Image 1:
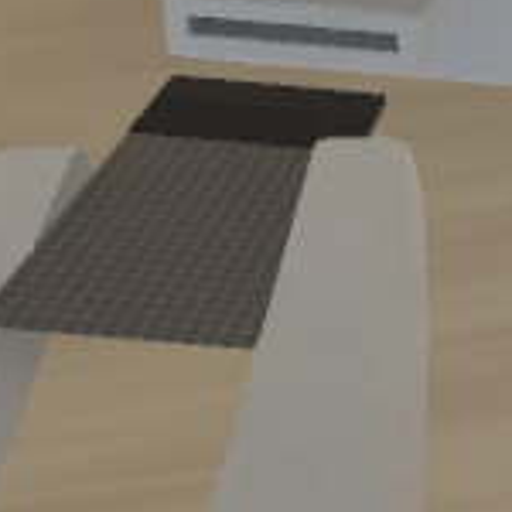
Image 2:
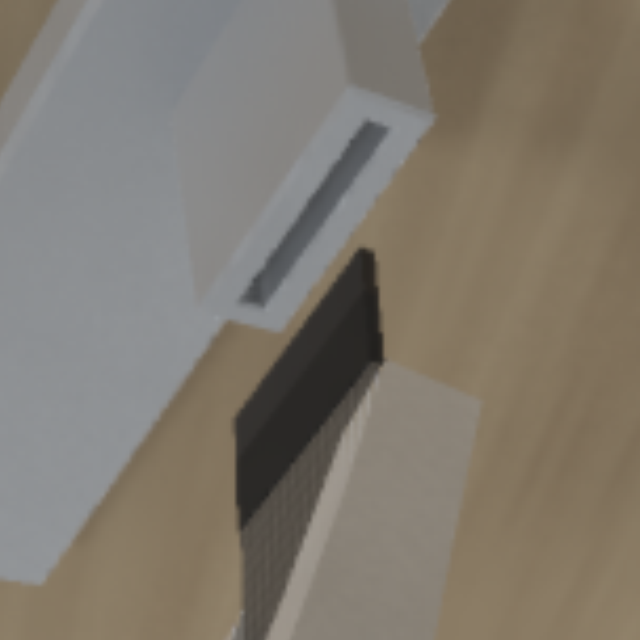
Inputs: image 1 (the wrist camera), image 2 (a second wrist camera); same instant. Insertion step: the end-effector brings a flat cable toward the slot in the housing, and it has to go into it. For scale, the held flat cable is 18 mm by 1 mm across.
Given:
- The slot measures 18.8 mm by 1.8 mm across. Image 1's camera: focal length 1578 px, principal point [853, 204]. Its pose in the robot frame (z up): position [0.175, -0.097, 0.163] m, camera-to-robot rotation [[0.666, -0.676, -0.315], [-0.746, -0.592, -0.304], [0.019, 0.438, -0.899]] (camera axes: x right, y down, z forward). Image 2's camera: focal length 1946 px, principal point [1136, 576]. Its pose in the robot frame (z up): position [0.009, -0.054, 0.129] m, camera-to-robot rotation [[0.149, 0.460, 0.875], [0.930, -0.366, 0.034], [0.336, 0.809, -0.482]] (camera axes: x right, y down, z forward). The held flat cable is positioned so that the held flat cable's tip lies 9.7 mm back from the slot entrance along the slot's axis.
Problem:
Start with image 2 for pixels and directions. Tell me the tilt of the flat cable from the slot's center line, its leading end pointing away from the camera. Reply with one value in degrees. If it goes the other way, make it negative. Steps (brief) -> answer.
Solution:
Leading end at [302, 337]
10 mm back along its center line: [308, 450]
If it were straight, that would be at [322, 454]
The difference has a component of 5.2 px nearer to the camera
At about 9.85 px/mm, that's 5.2 / 9.85 = 0.5 mm
Its tail end leans asin(0.5 / 10) = 3° that way, so its leading end points further from the camera
=> 3

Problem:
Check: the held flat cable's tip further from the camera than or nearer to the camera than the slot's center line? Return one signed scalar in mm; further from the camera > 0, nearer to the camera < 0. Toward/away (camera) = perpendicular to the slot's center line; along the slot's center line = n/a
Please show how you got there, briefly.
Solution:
Image 2: leading end at [302, 337], slot at [313, 219]
Image 1: leading end at [280, 89], slot at [293, 35]
Let g be the gap along the axis, d the offset away from image 2's camera, and s the offset to the right in image 2
s ≈ -2.0 mm
In image 2 it looks 7.5 mm out along the axis: 0.71 g + 0.7 d + 0.01 s = 7.5
In image 1 it looks 4.3 mm out along the axis: 0.45 g - 0.84 d - 0.3 s = 4.3
Solving: g = 9.8 mm, d = 0.8 mm
=> 0.8

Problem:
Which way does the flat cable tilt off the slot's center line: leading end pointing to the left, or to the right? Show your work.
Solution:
Leading end at [302, 337]
10 mm back along its center line: [308, 450]
If it were straight, that would be at [322, 454]
The difference has a component of 12.7 px to the left
At about 16.97 px/mm, that's 12.7 / 16.97 = 0.7 mm
Its tail end leans asin(0.7 / 10) = 4° that way, so its leading end points to the right
=> Right

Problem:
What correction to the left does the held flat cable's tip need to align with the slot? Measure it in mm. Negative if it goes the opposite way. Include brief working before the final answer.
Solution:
Leading end at [302, 337], slot at [313, 219]
Gap along the axis ≈ 9.7 mm
Pushed straight in, it lands at [284, 231]
Its miss has a component of 31.4 px to the left
Scale that way ≈ 15.69 px/mm
Offset = 31.4 / 15.69 = 2.0 mm
=> -2.0

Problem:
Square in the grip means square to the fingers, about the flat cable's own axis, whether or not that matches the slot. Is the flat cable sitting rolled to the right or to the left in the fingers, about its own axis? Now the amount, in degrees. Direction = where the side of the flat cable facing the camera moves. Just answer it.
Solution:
7° right
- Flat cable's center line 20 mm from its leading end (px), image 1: [198, 210]
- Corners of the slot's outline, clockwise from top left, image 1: [186, 16], [397, 35], [397, 53], [188, 34]
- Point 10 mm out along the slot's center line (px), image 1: [257, 75]
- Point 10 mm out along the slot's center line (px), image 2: [333, 328]
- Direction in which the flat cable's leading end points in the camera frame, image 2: [-0.28, -0.79, 0.55]
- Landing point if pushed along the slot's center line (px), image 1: [313, 50]
